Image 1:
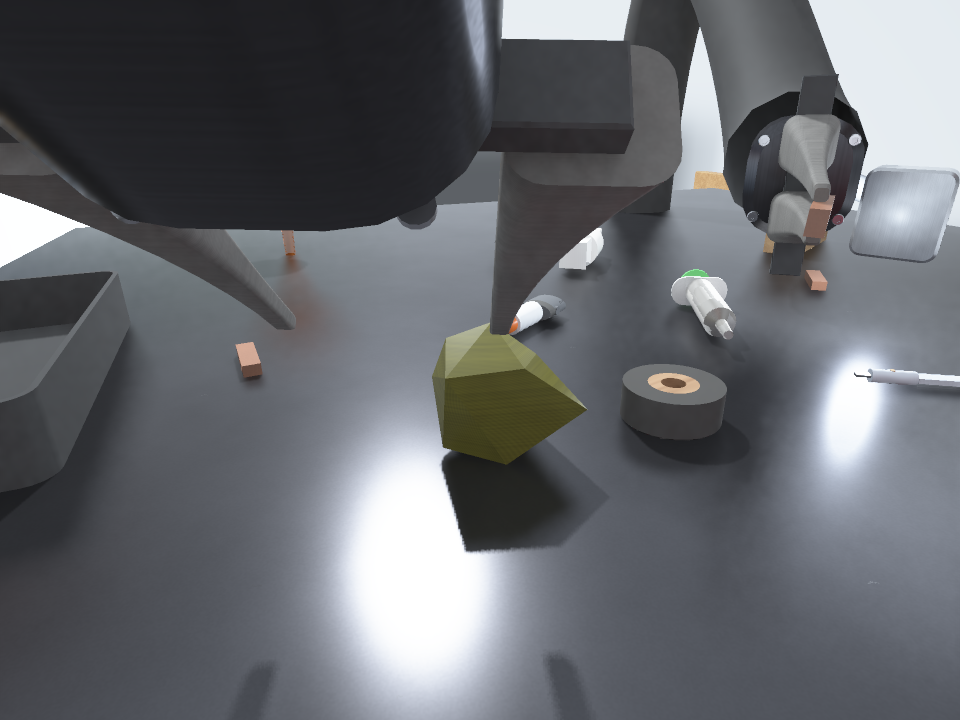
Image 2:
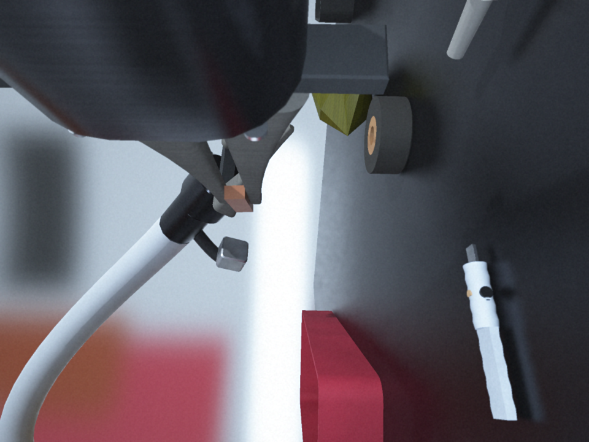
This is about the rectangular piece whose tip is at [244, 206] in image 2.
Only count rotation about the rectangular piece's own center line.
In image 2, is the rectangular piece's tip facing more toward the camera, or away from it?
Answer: Away
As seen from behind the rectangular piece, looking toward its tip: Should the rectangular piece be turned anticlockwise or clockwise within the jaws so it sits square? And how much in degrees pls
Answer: 3° clockwise
